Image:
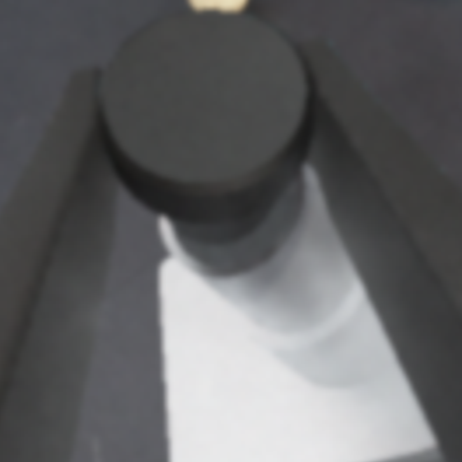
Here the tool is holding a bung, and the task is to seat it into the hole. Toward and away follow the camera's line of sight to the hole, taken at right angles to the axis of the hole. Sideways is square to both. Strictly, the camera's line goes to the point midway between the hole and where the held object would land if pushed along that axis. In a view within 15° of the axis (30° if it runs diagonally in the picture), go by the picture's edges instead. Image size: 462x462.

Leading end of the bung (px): [216, 185]
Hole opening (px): [231, 196]
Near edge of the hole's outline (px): [275, 240]
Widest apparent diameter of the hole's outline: 144 px
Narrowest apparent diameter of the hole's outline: 118 px
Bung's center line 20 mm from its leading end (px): [207, 108]
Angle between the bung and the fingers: 58°
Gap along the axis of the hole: 3 mm
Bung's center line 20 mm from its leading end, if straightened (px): [151, 120]
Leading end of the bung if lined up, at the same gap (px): [221, 187]
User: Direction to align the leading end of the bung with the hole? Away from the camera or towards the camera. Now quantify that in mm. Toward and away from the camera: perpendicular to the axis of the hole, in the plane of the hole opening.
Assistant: Towards, 1 mm
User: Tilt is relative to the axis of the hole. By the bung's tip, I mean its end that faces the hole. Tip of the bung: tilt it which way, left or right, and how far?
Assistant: 17° to the right
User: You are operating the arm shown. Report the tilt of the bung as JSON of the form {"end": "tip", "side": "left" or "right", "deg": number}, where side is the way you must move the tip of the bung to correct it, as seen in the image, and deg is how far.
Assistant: {"end": "tip", "side": "right", "deg": 17}
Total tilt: 21°
